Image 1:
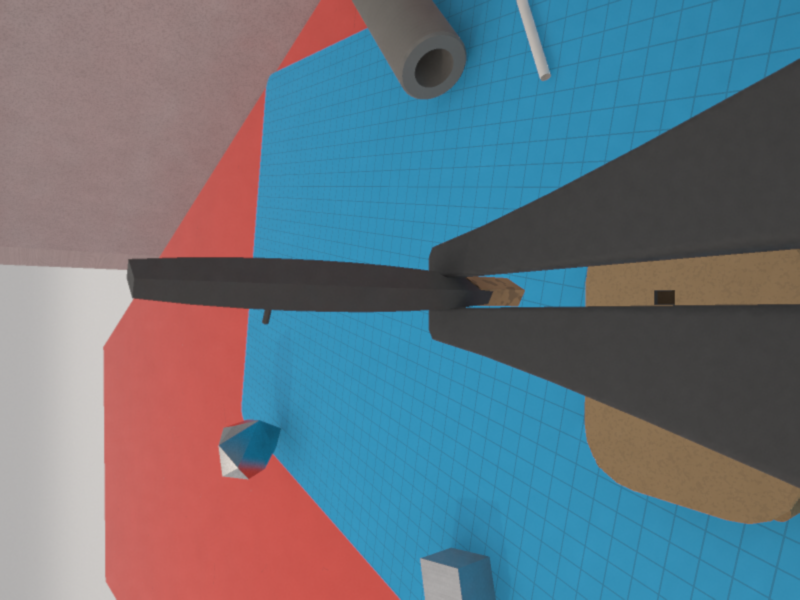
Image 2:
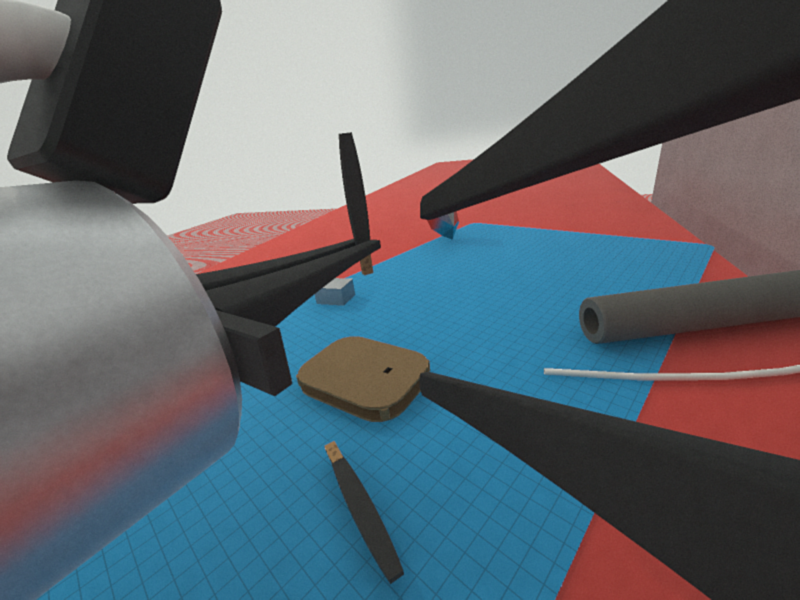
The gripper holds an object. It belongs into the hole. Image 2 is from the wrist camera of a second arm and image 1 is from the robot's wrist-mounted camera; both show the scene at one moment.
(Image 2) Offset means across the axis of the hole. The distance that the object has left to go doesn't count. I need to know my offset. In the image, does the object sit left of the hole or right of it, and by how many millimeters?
Left of it, 3 mm
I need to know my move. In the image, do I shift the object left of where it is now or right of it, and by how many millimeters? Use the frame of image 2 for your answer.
Right of it, 3 mm
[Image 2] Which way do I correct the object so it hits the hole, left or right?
right
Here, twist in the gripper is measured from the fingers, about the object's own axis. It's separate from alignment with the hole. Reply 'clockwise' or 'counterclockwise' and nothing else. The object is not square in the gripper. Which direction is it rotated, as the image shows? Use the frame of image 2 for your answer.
clockwise
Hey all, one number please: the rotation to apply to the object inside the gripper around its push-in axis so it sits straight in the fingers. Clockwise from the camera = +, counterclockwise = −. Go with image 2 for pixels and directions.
-30°
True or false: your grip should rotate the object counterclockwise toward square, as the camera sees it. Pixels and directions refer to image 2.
True
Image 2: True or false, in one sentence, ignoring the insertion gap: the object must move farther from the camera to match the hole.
True, it must move farther from the camera.
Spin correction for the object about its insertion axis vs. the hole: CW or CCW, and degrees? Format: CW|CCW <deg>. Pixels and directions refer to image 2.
CCW 29
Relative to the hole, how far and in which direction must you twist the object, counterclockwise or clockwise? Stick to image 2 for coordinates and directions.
Twist it 29° counterclockwise.
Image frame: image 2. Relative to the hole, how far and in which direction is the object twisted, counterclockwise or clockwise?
It's twisted 29° clockwise.
